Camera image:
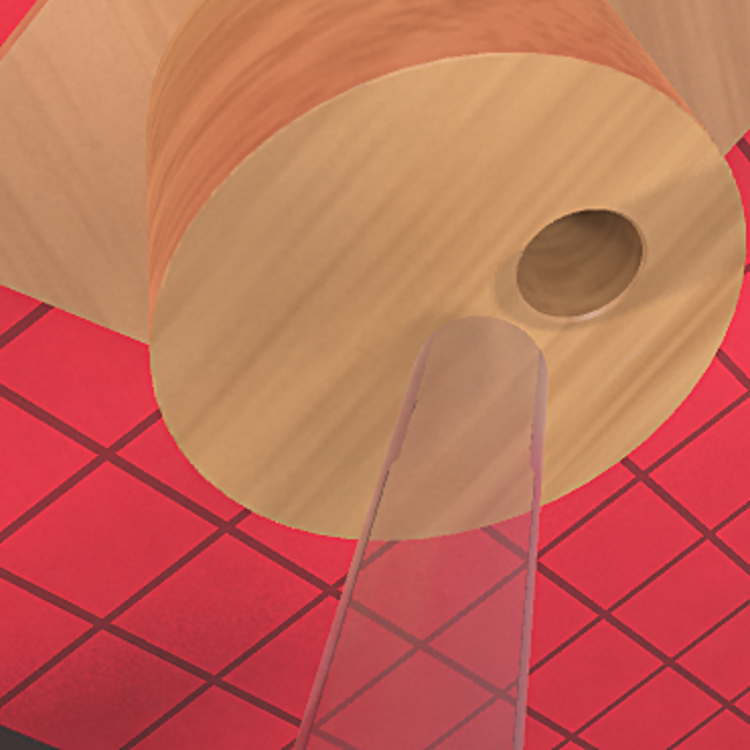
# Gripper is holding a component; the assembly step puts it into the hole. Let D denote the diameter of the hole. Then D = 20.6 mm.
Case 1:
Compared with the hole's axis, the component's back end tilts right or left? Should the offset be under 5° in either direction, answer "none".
Left

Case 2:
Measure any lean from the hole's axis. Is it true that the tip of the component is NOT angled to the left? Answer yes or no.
yes

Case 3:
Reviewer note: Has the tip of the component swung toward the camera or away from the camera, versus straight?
The tip has swung 23° away from the camera.

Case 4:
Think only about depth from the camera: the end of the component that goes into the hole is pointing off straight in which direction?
Away from the camera

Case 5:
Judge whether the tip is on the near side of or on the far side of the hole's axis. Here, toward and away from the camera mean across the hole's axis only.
Near side

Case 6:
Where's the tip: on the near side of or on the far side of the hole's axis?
Near side

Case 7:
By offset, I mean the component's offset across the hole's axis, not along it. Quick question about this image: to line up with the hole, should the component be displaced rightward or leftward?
It should be displaced rightward.

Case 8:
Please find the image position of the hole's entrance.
x=581, y=267

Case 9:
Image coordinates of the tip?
x=481, y=376

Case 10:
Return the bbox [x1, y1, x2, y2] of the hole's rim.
[518, 212, 643, 319]

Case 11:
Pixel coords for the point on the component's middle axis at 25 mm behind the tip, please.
x=462, y=476

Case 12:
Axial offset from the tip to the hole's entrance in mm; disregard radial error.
18 mm

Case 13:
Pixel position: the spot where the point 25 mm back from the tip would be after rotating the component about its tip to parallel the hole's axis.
x=531, y=520

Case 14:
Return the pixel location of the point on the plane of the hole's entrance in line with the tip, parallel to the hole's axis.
x=452, y=294

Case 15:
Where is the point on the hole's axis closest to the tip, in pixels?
x=621, y=344
